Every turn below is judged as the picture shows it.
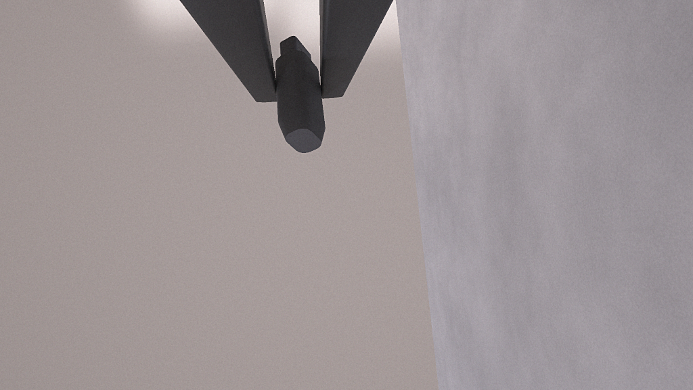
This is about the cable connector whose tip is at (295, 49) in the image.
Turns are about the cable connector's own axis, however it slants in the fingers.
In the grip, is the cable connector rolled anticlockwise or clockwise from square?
anticlockwise
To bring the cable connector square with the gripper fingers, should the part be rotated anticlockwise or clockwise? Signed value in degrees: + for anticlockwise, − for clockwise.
-30
